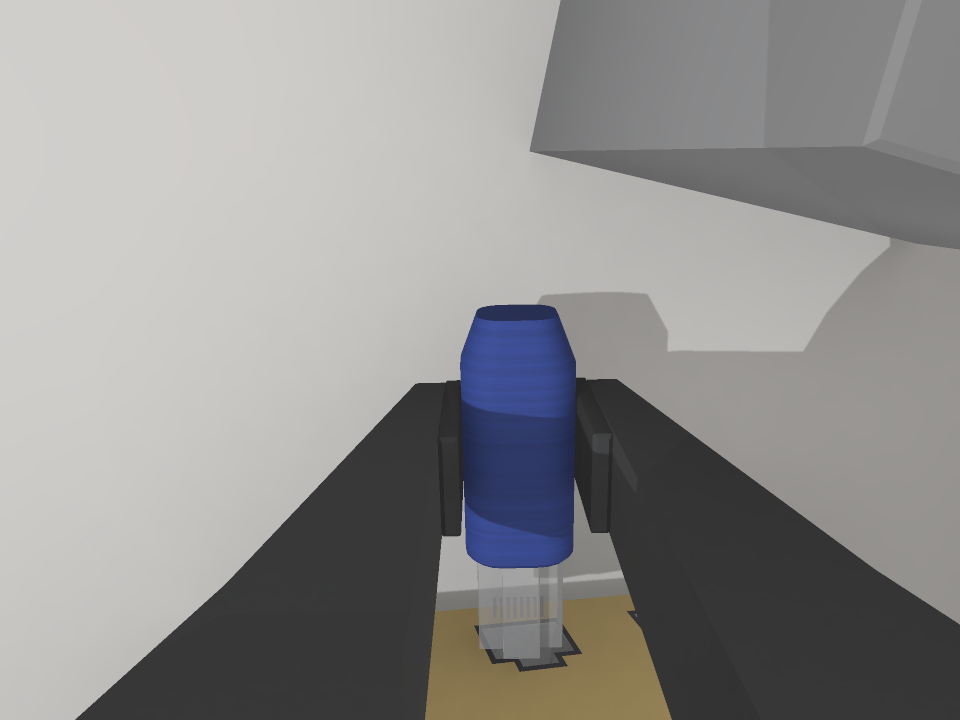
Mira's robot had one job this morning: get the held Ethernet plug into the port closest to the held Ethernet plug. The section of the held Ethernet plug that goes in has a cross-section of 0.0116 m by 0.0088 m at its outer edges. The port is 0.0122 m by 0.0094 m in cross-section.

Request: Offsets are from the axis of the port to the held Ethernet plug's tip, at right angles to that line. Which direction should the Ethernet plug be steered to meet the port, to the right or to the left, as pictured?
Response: It should be steered to the right.
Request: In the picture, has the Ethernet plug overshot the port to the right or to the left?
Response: It has overshot to the left.
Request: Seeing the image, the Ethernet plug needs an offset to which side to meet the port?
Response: The right
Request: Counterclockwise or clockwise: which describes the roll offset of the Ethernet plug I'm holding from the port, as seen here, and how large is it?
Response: Clockwise, 17°.
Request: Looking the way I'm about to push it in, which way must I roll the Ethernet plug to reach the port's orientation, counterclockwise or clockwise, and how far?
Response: Counterclockwise, 17°.
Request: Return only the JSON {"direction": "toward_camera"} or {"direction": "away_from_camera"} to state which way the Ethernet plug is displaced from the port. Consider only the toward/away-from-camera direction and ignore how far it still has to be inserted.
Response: {"direction": "toward_camera"}
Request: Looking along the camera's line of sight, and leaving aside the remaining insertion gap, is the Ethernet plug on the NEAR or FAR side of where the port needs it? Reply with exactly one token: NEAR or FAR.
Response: NEAR
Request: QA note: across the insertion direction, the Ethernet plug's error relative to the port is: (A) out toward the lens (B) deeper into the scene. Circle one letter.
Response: A
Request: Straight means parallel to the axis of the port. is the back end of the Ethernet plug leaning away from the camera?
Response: no
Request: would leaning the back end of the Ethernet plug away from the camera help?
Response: yes
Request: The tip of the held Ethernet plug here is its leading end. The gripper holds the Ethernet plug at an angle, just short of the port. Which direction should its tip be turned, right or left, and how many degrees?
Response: Left, 7 degrees
